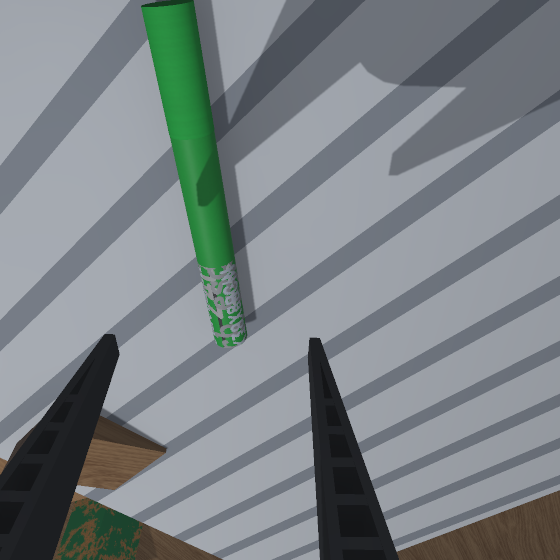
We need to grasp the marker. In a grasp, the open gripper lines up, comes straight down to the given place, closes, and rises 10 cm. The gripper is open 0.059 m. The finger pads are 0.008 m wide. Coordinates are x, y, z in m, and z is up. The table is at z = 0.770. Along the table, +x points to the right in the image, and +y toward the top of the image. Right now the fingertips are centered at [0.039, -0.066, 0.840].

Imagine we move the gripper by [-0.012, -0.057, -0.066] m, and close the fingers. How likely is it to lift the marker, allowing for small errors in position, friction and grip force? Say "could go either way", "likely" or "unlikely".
could go either way

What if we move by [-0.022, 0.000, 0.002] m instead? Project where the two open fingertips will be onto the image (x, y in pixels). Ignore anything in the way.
[42, 348] and [235, 351]

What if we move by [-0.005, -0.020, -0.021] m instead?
[128, 343] and [288, 345]

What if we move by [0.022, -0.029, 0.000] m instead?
[198, 405] and [369, 408]

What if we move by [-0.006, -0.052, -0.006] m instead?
[133, 430] and [286, 432]
